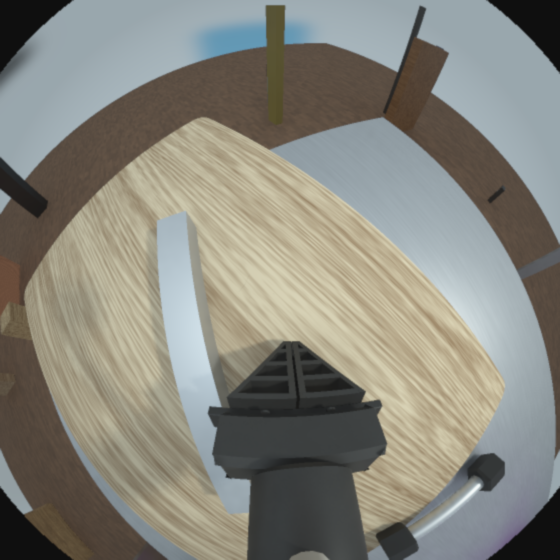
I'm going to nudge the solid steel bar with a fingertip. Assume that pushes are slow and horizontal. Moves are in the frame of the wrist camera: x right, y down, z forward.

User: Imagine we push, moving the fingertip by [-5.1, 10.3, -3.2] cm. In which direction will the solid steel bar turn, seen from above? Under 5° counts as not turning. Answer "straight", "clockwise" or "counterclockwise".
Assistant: clockwise

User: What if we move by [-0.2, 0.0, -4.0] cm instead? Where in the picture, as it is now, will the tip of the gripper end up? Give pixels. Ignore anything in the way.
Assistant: [291, 370]

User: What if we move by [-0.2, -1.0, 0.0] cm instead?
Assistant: [289, 336]

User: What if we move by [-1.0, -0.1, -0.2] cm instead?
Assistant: [277, 349]

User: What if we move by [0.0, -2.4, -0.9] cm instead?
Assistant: [291, 321]
